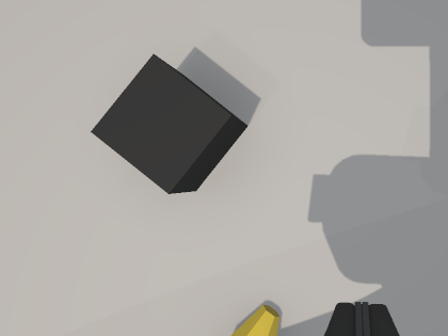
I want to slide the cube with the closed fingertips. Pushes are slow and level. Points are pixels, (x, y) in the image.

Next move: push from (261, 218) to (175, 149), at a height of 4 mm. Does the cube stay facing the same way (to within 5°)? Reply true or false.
false
